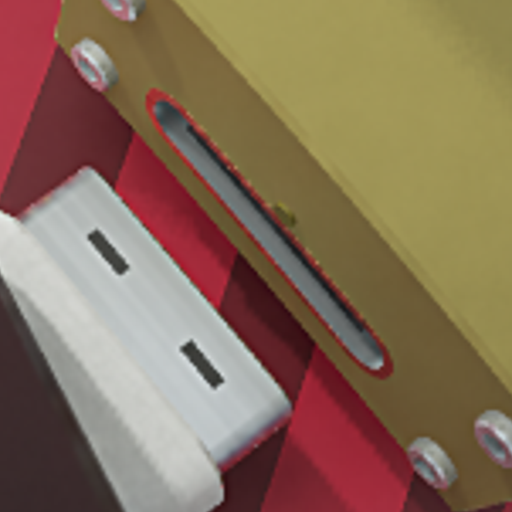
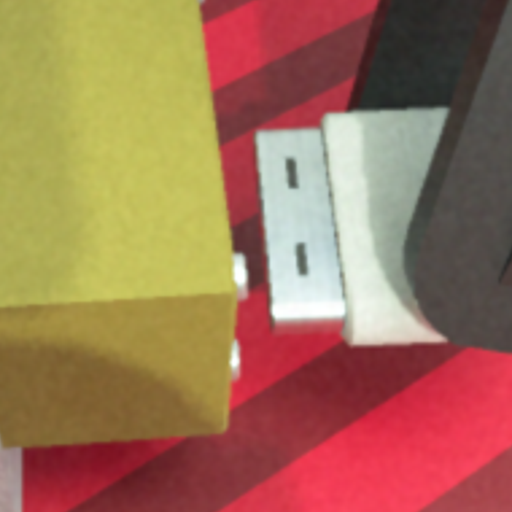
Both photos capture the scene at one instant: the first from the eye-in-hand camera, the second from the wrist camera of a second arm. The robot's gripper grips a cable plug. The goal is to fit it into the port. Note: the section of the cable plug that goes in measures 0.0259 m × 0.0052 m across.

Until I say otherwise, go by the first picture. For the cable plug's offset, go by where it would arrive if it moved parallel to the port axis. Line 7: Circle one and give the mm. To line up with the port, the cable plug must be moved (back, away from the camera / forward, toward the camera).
Forward, toward the camera, 5 mm
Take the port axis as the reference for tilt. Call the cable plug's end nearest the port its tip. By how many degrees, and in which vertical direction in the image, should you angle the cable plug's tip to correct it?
2.3° up
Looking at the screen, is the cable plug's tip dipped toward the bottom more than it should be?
Yes
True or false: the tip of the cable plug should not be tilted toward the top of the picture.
False
